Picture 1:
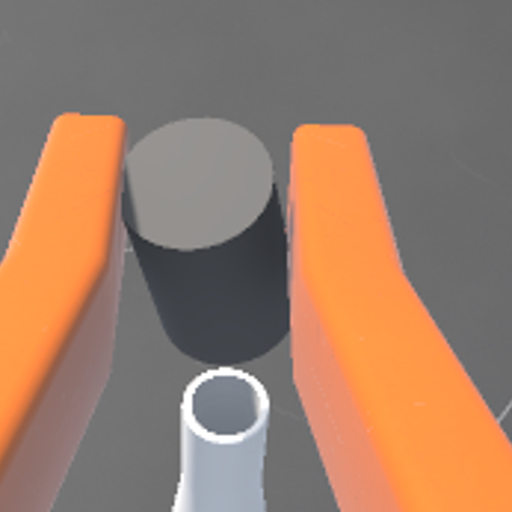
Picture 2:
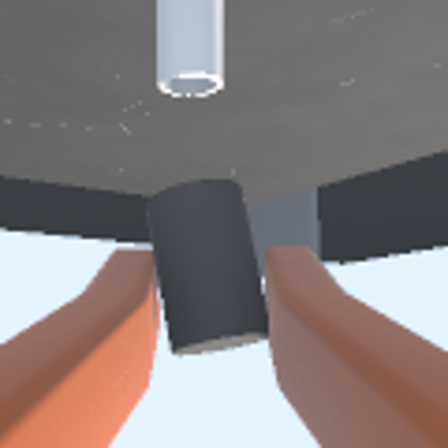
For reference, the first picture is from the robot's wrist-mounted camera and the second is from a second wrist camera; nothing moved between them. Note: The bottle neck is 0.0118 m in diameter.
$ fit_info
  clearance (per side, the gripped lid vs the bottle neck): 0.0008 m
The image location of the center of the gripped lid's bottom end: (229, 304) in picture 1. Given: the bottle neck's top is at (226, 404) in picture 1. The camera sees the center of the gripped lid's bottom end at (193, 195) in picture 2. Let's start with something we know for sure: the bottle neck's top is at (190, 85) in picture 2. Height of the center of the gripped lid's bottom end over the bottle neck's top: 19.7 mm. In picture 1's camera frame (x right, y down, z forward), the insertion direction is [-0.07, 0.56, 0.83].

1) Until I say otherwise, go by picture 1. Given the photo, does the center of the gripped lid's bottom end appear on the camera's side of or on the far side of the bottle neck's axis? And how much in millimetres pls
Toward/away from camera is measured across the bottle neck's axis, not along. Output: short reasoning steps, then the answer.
Picture 1: leading end at (229, 304), bottle neck at (226, 404)
Picture 2: leading end at (193, 195), bottle neck at (190, 85)
Let g be the gap along the axis, d the offset away from picture 1's camera, and s the offset to the right in picture 1
s ≈ -0.3 mm
In picture 1 it looks 12.7 mm out along the axis: 0.5 g + 0.86 d = 12.7
In picture 2 it looks 19.6 mm out along the axis: 0.94 g + 0.34 d = 19.6
Solving: g = 19.6 mm, d = 3.3 mm
Answer: 3.3 mm to the far side

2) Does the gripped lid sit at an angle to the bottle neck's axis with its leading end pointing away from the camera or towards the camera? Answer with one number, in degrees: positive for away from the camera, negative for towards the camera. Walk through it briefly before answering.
If it were straight, the gripped lid would be seen about 34° from end-on
It's seen about 31° from end-on
Its tail end leans 34 - 31 = 3° towards the camera, so its leading end points away from the camera
Answer: 3

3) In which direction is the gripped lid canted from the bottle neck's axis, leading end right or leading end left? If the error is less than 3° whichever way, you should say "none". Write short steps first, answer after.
Leading end at (229, 304)
20 mm back along its center line: (204, 217)
If it were straight, that would be at (234, 207)
The difference has a component of 29.7 px left
At about 8.67 px/mm, that's 29.7 / 8.67 = 3.4 mm
Its tail end leans asin(3.4 / 20) = 10° that way, so its leading end points right
Answer: right
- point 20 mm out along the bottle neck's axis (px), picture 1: (230, 324)
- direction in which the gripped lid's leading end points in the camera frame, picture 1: [0.10, 0.50, 0.86]
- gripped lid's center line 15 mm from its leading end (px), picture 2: (208, 276)
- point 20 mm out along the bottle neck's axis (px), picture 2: (191, 193)
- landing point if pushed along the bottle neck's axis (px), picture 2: (191, 91)
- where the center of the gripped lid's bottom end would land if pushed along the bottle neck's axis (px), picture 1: (224, 384)
